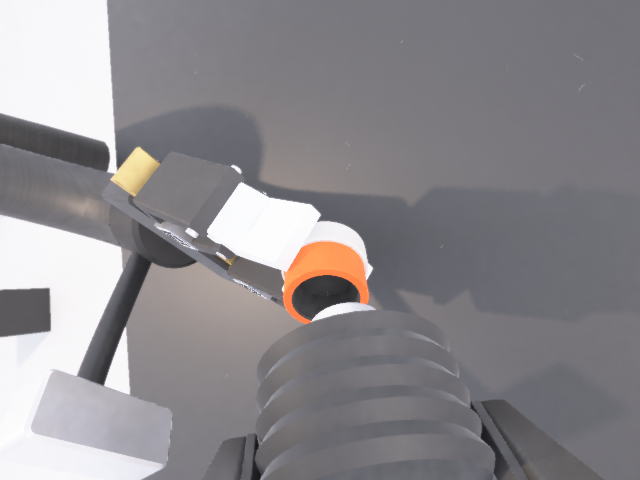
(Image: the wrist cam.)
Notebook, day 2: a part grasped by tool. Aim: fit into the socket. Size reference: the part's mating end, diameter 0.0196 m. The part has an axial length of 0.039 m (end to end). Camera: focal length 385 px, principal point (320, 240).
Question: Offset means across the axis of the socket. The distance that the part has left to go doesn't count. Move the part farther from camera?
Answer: Yes
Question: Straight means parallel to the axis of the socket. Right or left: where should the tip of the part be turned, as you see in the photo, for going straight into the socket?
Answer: right
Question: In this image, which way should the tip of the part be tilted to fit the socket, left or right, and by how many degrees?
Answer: Right, 5 degrees
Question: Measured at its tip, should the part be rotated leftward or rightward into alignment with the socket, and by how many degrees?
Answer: Rightward, 5°
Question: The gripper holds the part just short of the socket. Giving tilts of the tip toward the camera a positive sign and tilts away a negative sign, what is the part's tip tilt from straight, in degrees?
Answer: +4°
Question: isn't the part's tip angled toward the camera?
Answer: yes
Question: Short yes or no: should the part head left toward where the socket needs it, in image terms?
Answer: Yes
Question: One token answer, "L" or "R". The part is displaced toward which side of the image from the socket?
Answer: R
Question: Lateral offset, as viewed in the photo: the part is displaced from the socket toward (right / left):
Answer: Right
